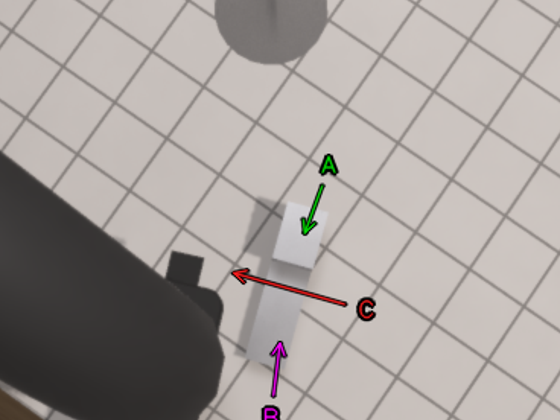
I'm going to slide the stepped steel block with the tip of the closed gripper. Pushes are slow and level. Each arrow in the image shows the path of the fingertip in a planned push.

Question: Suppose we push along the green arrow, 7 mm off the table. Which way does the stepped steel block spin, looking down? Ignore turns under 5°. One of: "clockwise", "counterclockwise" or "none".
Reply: none
